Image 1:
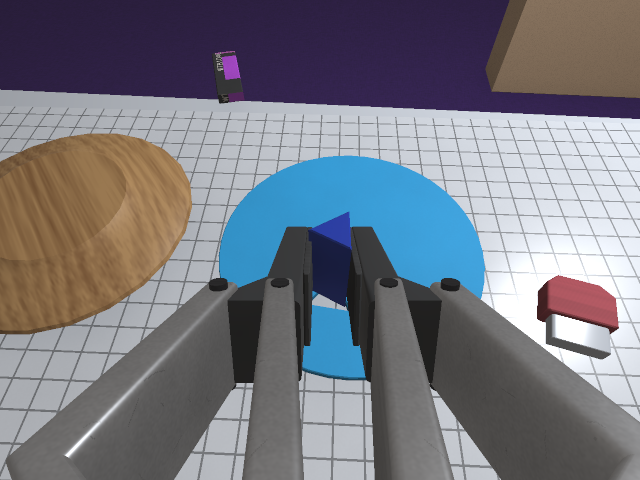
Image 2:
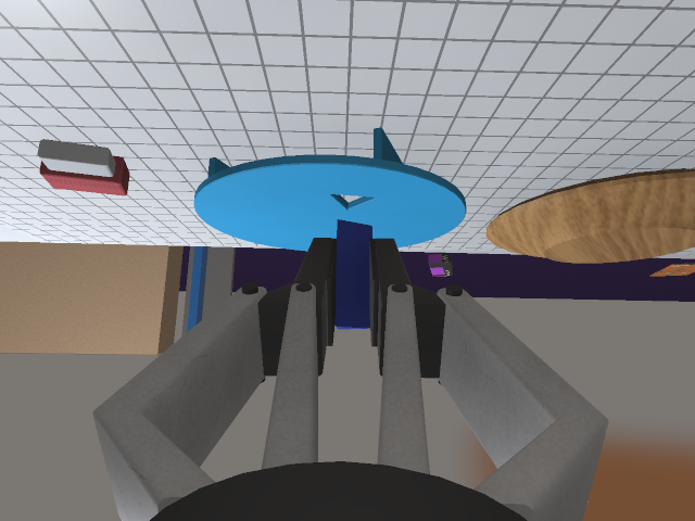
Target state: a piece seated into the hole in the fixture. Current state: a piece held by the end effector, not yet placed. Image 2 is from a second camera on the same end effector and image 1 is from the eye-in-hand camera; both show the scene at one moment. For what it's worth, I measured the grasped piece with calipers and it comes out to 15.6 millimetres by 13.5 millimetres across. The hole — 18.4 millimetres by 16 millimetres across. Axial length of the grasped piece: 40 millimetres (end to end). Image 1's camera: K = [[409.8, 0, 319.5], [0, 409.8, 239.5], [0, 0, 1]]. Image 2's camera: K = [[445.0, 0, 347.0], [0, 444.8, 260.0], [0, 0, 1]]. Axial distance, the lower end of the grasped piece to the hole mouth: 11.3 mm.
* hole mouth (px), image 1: (329, 295)
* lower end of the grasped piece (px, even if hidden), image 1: (333, 290)
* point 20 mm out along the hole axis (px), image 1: (330, 271)
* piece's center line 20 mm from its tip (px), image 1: (334, 263)
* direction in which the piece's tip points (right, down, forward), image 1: [0.00, 0.58, 0.81]
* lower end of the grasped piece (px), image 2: (349, 225)
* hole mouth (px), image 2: (352, 201)
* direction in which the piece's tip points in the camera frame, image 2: [0.01, -0.97, 0.23]
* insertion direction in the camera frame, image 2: [0.01, -0.97, 0.23]
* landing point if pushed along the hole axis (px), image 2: (349, 198)
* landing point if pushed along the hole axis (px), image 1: (332, 303)
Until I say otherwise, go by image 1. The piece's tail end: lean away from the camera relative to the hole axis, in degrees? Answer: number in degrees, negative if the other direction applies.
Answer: 0
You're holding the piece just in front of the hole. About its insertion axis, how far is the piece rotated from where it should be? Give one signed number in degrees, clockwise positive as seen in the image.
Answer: +20°
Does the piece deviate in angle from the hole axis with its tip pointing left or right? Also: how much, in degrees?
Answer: 0 degrees
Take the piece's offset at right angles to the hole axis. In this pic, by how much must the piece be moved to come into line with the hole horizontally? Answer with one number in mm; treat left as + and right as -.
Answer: +1.3 mm
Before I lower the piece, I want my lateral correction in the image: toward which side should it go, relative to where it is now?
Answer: The left.
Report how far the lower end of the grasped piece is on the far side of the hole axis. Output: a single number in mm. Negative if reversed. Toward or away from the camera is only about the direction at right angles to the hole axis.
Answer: -3.4
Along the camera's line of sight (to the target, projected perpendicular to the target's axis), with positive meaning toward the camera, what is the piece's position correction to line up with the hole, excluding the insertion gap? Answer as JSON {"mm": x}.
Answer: {"mm": -3.4}
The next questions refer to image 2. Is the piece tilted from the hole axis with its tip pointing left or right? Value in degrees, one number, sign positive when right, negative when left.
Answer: 0
